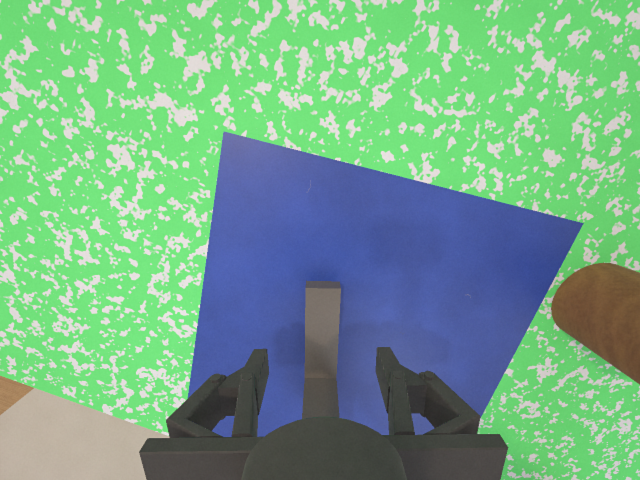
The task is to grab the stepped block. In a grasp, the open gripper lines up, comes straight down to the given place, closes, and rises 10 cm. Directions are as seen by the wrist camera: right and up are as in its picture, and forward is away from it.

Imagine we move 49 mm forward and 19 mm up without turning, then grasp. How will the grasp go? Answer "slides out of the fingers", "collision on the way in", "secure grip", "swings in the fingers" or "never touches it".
secure grip
